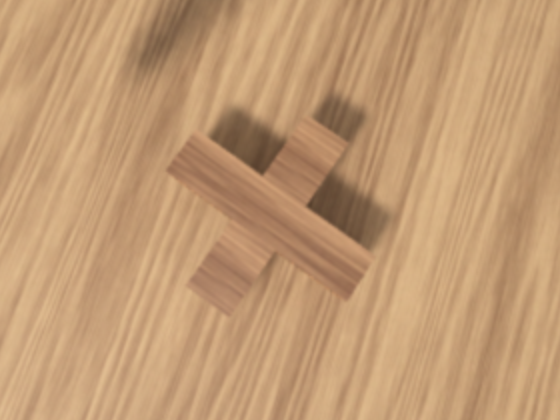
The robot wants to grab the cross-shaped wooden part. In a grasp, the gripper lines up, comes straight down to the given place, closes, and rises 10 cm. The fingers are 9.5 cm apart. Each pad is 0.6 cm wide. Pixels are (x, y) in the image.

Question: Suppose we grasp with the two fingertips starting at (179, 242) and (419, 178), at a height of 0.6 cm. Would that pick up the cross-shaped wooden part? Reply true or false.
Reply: true
